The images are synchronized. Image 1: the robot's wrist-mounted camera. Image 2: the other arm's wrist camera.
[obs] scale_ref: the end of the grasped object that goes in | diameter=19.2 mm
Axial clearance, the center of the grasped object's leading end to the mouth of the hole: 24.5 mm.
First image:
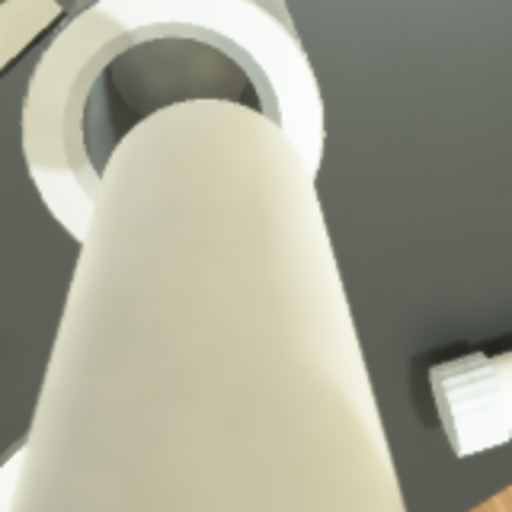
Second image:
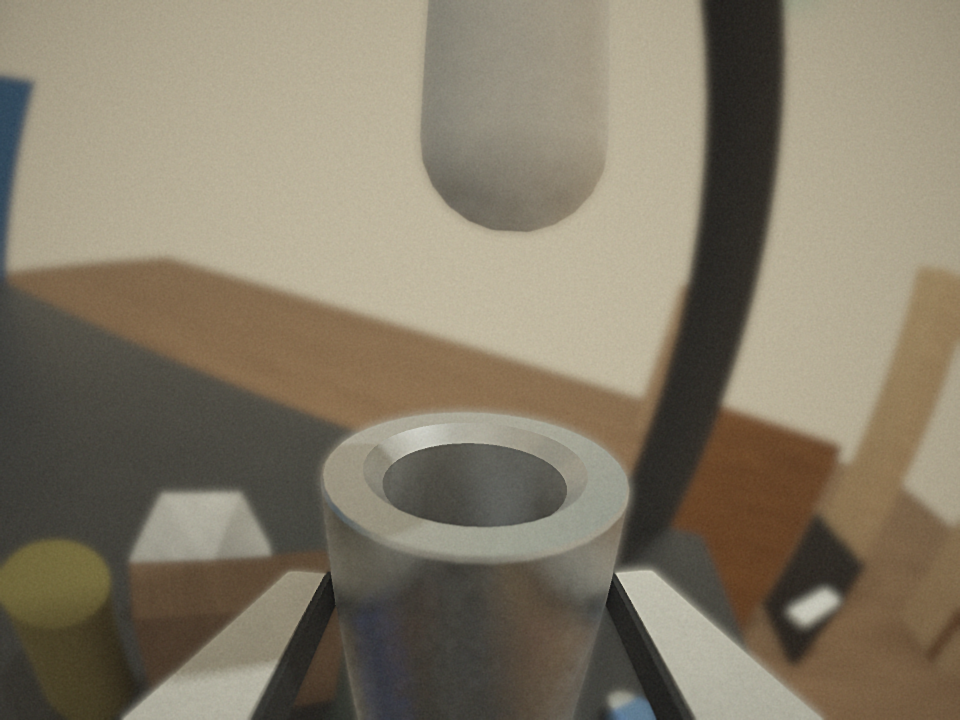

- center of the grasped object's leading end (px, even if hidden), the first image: (206, 182)
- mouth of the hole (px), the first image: (172, 130)
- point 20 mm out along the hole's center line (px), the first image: (168, 171)
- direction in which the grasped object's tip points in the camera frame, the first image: [0.00, -0.09, 1.00]
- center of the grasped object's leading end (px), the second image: (510, 231)
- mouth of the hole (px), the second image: (475, 464)
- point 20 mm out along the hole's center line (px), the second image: (484, 276)
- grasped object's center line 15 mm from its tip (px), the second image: (516, 90)
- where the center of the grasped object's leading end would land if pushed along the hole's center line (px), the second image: (497, 454)
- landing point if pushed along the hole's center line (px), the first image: (206, 130)

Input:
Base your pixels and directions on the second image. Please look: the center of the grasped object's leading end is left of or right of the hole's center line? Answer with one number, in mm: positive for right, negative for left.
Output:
2.4

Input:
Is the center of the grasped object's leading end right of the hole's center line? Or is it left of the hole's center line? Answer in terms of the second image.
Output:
right

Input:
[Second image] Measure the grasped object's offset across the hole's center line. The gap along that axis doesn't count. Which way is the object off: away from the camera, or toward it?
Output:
away

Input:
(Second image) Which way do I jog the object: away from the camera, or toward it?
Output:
toward

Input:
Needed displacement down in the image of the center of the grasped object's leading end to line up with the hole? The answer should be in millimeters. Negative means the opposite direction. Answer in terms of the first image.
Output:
0.1

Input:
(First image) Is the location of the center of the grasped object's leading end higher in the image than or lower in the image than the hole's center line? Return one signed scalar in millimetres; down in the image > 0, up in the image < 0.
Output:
-0.1
